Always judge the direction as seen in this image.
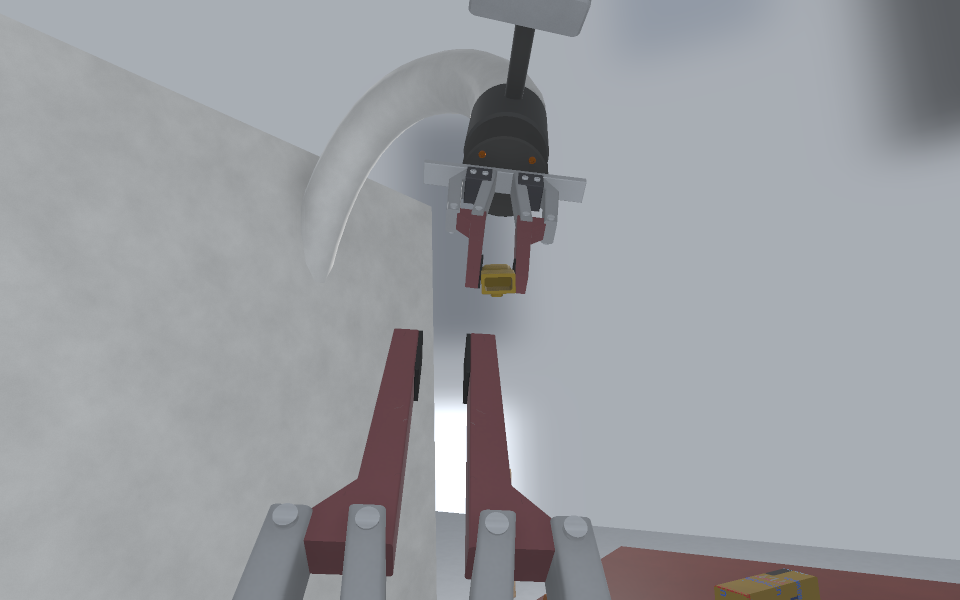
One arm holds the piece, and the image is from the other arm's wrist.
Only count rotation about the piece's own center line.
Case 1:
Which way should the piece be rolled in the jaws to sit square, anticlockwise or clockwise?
clockwise
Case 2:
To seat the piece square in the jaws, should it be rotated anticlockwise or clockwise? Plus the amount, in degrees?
clockwise, 8 degrees
